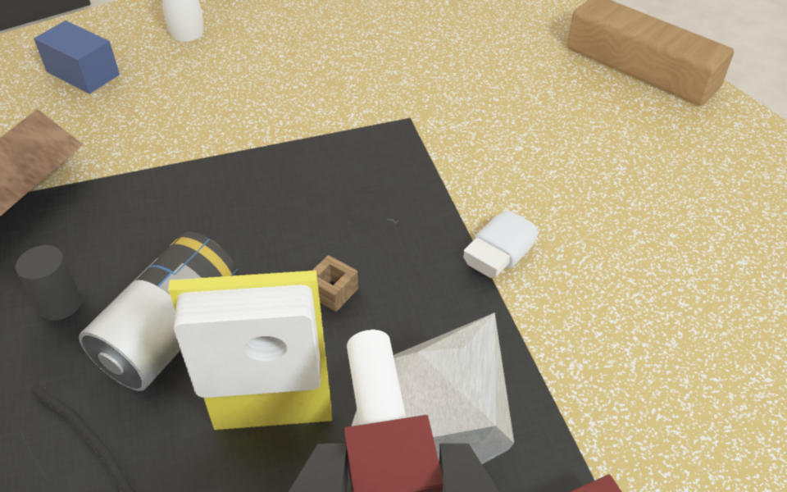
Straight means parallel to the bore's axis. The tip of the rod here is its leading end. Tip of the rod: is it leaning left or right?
Left.
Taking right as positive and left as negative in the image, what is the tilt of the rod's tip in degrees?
-5°
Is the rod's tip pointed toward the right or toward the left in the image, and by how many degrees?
Toward the left, 5°
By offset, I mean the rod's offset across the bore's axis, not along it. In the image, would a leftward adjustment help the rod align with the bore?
Yes
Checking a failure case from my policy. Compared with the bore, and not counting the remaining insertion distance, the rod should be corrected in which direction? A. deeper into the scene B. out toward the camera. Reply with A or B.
A
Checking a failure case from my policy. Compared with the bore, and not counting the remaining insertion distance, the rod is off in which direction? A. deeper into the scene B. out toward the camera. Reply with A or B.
B
